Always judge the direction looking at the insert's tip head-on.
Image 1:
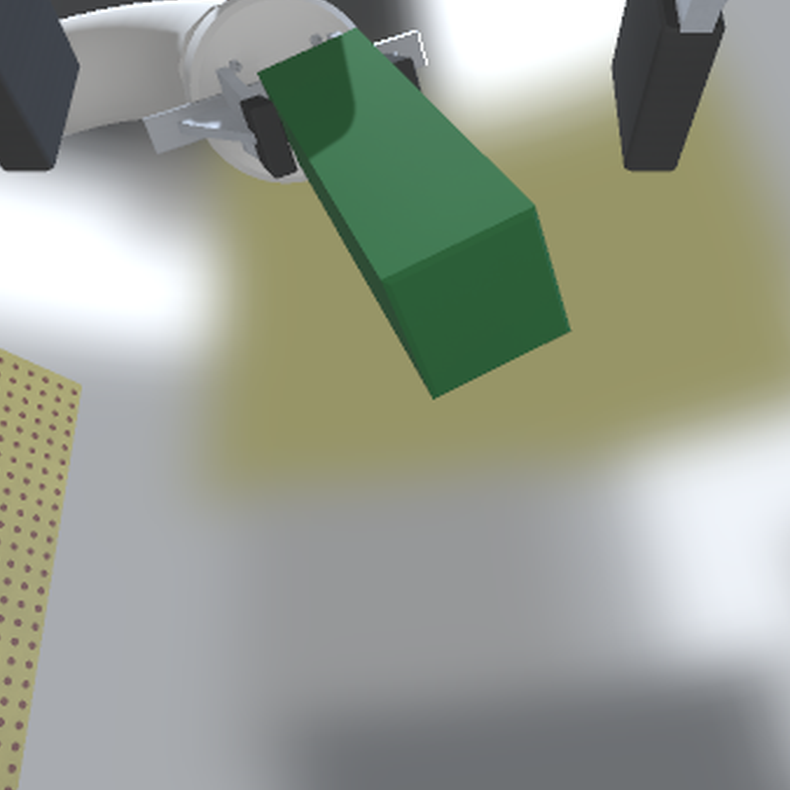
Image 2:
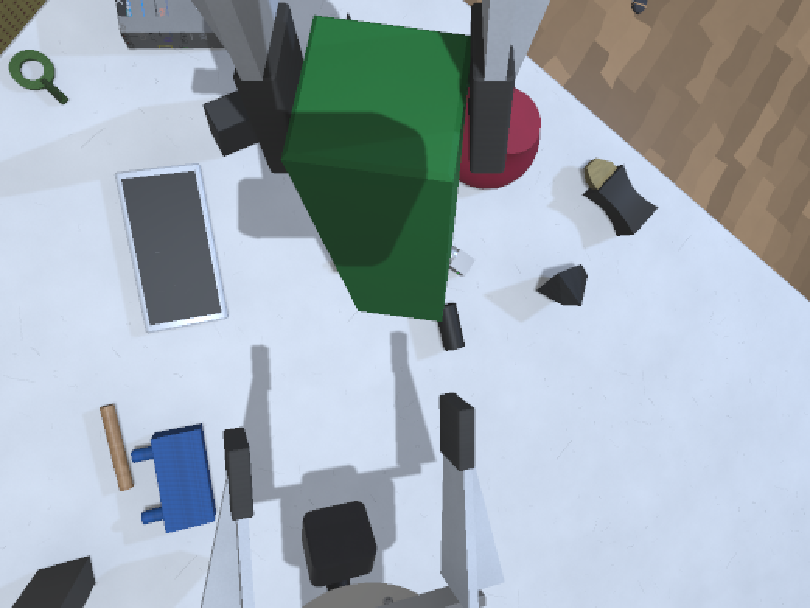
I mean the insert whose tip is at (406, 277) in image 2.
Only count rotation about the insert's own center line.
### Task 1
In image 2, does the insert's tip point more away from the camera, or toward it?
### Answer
away
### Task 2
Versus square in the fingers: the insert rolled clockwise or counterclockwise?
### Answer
counterclockwise
